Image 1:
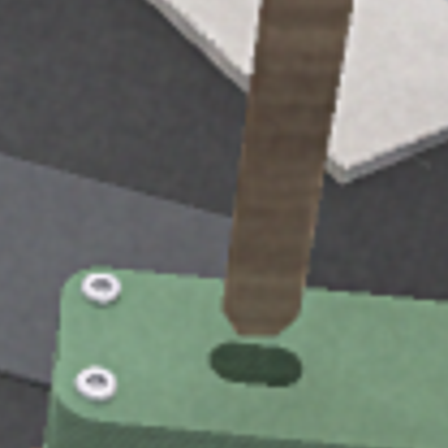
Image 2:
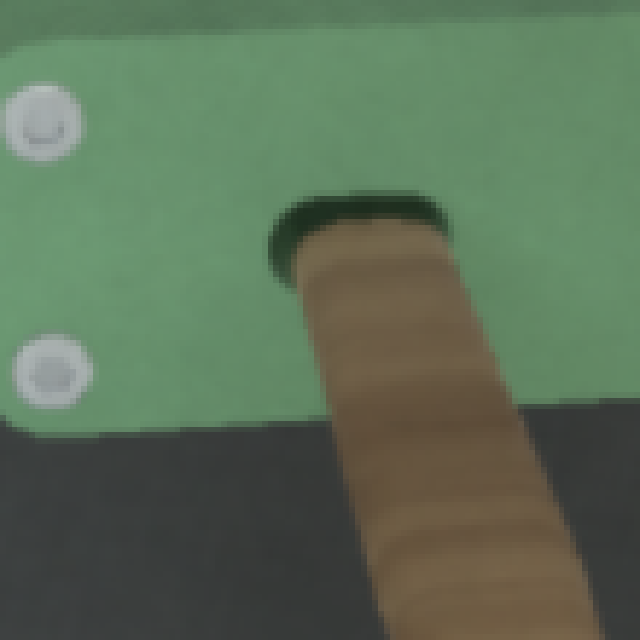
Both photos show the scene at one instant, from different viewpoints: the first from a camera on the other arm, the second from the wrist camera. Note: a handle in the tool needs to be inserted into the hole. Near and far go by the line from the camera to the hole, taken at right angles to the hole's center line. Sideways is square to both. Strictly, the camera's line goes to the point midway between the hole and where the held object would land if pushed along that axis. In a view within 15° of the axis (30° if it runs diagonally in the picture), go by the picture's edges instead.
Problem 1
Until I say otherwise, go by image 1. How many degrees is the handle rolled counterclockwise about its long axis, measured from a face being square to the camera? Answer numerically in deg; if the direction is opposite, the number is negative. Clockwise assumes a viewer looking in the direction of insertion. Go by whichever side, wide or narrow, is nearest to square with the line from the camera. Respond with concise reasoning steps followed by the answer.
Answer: Across its leading end, its midline runs from (234, 329) to (281, 330)
Square to the camera, that would run from (234, 326) to (281, 333)
So it's rolled about 10° counterclockwise
So: 10
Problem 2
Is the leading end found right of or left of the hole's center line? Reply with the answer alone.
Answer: left
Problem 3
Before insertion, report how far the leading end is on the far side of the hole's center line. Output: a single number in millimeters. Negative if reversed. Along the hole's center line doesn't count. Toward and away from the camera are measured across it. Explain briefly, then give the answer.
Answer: Image 1: leading end at (257, 329), hole at (256, 364)
Image 2: leading end at (364, 242), hole at (360, 245)
Let g be the gap along the axis, d the offset away from image 1's camera, and s the offset to the right in image 1
s ≈ -0.9 mm
In image 1 it looks 4.7 mm out along the axis: 0.71 g + 0.71 d = 4.7
In image 2 it looks -0.1 mm out along the axis: 0.38 g - 0.75 d + 0.54 s = -0.1
Solving: g = 4.7 mm, d = 1.9 mm
So: 1.9
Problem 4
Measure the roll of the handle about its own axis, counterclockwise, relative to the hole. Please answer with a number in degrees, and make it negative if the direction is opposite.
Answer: 3
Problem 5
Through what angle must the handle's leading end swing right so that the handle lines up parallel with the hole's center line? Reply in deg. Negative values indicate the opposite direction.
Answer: -3
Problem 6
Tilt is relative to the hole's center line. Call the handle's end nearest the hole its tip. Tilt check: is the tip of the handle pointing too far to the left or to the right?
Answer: right
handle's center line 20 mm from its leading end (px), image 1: (274, 219)
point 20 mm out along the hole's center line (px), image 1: (281, 258)
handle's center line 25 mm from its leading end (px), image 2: (410, 379)
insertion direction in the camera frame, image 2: [-0.17, -0.31, 0.94]
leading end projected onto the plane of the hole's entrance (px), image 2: (353, 219)
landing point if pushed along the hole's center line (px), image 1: (252, 353)
